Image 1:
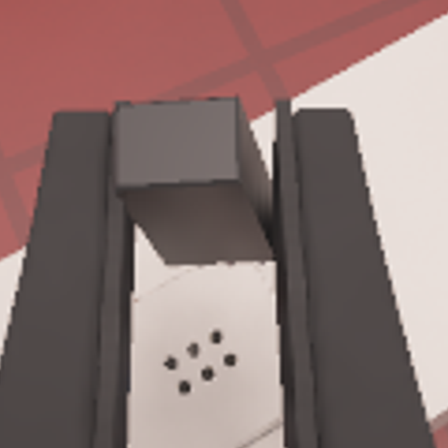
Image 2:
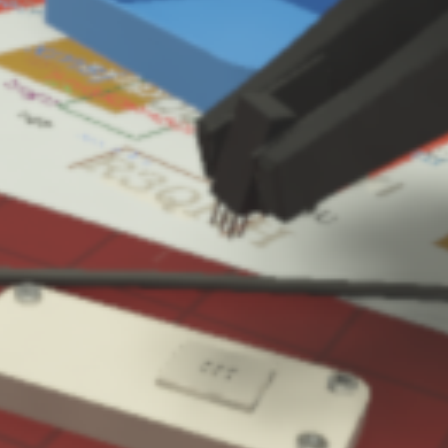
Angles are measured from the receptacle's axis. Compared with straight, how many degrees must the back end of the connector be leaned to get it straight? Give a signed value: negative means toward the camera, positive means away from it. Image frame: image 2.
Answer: +4°
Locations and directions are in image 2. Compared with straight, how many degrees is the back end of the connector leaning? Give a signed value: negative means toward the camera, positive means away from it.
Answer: -4°
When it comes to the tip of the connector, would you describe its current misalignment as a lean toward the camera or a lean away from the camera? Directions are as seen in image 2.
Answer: Away
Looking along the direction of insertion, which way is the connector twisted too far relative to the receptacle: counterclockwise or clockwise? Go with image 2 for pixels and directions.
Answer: clockwise
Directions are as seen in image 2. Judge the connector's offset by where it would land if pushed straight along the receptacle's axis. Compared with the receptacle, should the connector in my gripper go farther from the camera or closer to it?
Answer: It should go closer to the camera.
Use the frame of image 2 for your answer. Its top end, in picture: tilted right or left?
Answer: right
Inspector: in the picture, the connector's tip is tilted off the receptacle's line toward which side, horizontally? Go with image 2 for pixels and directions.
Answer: Left
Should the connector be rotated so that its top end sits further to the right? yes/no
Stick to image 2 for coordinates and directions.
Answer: no
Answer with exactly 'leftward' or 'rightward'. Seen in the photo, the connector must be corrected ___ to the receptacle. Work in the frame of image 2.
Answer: rightward
